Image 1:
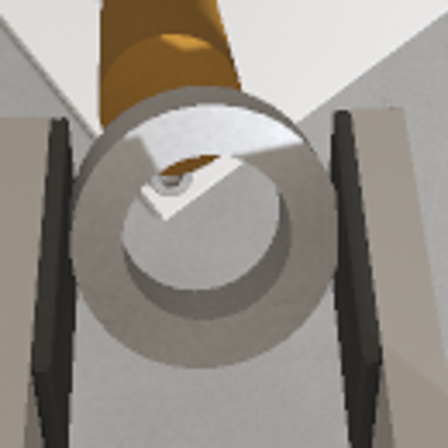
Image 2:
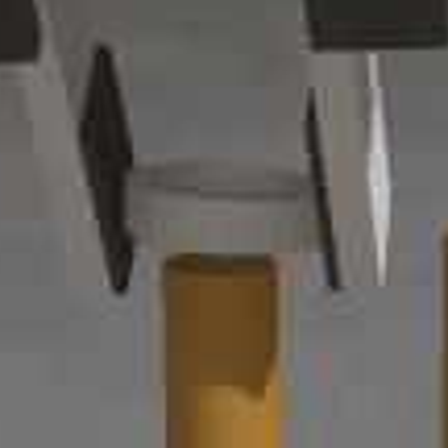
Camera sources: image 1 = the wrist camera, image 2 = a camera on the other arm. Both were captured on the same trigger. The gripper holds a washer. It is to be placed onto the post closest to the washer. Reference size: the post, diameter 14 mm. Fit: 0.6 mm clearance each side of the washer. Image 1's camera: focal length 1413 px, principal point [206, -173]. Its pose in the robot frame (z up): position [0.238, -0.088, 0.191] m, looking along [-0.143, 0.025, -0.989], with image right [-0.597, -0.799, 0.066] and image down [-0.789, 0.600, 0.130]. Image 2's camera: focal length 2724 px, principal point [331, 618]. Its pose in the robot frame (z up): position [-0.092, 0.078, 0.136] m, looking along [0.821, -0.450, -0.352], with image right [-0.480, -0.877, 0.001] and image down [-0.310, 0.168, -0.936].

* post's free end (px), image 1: [171, 105]
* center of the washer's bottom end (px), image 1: [199, 211]
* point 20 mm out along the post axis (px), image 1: [181, 184]
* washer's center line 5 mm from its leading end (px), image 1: [205, 232]
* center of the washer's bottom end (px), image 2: [225, 234]
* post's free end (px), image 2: [219, 262]
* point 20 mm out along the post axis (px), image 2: [217, 97]
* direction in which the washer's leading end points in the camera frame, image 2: [-0.06, 0.94, 0.33]
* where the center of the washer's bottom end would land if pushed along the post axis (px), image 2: [226, 279]
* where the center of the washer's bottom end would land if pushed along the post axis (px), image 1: [195, 189]

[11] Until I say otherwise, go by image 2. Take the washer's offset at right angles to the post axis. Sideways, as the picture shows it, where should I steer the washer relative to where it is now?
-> Further left

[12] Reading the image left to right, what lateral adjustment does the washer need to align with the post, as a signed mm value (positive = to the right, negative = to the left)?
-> -0.8 mm

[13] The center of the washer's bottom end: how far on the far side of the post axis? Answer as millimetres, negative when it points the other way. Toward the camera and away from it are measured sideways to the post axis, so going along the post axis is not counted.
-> -8.7
